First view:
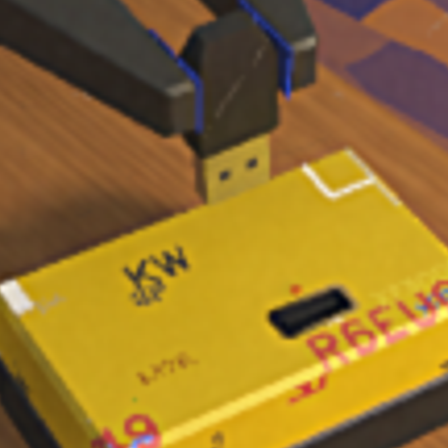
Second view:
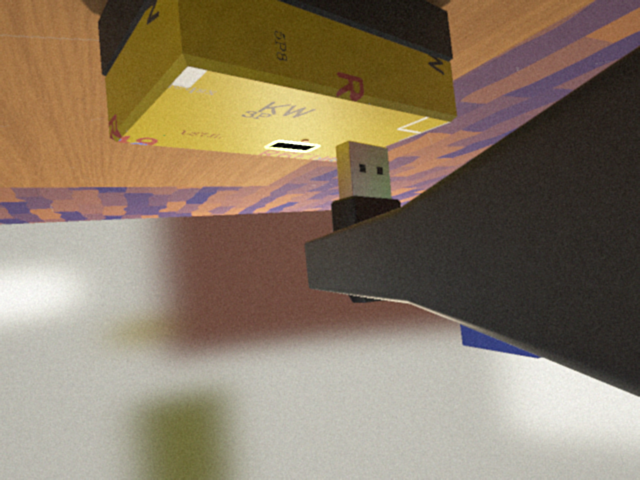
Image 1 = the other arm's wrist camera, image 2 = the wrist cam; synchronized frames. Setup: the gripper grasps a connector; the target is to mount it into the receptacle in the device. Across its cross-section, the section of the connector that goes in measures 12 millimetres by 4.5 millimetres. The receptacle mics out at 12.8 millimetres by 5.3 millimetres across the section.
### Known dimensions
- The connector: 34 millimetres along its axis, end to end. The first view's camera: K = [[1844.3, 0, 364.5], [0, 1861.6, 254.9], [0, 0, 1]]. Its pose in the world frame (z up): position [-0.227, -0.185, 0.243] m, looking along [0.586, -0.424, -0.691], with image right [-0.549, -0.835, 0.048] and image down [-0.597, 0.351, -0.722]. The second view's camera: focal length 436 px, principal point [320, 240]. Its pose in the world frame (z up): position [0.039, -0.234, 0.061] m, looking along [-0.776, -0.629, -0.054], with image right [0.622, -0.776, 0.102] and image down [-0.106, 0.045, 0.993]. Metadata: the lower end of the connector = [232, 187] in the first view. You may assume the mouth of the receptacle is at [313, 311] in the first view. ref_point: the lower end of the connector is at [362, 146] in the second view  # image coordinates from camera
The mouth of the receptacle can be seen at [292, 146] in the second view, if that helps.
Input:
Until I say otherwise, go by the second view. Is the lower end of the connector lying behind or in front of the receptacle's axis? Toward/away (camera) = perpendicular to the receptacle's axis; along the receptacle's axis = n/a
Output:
in front
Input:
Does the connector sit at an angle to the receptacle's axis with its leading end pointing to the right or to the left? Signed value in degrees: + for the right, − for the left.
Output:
2
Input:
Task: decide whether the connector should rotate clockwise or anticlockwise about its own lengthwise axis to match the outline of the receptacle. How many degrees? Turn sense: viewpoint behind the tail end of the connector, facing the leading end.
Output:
0°
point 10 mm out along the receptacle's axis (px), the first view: [315, 266]
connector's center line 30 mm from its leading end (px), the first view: [225, 45]
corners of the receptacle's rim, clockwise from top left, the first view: [271, 315], [337, 287], [355, 306], [288, 336]
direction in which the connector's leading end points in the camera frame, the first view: [-0.01, 0.71, 0.71]
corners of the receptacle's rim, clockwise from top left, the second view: [267, 146], [278, 141], [317, 145], [306, 151]
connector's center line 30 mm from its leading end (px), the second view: [372, 283]
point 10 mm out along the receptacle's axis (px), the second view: [296, 183]
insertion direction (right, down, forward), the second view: [-0.10, -0.99, 0.05]
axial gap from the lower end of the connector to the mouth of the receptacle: 7.1 mm
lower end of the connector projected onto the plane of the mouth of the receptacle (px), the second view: [358, 114]
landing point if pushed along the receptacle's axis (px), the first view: [232, 218]
